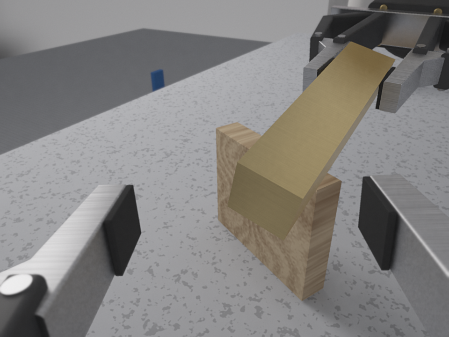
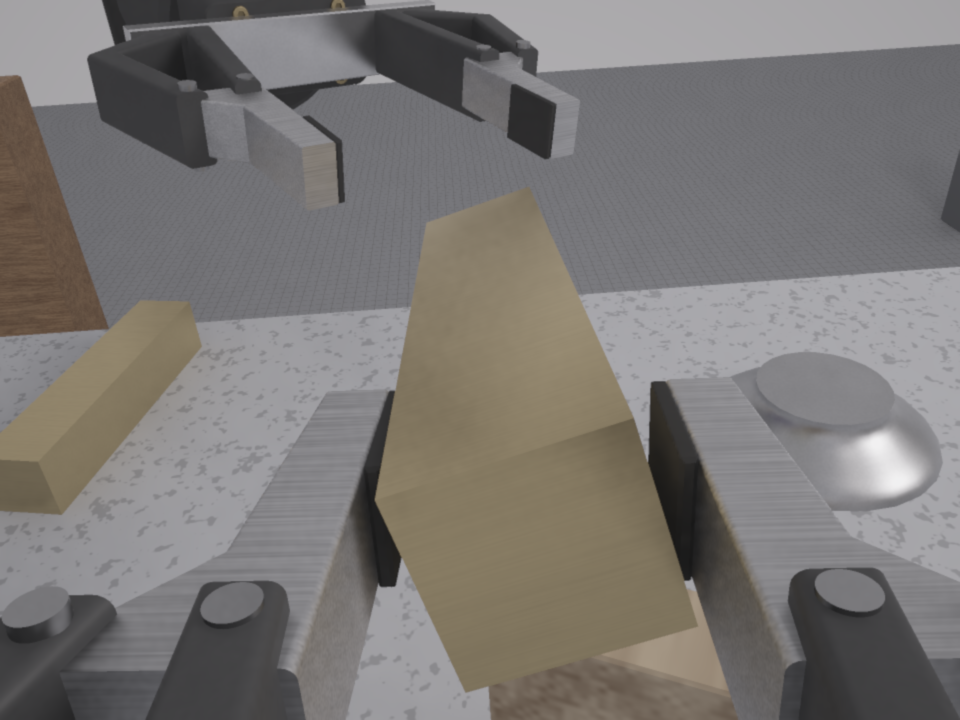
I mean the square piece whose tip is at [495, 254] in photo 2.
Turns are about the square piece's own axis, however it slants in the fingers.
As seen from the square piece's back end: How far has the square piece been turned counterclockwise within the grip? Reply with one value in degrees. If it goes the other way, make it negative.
16.1
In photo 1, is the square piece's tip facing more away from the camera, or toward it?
toward
